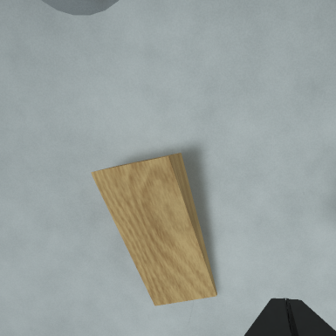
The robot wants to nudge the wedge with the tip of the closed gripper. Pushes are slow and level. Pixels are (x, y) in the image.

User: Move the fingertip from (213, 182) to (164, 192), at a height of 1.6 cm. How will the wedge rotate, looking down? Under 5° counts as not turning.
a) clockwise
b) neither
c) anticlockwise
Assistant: c
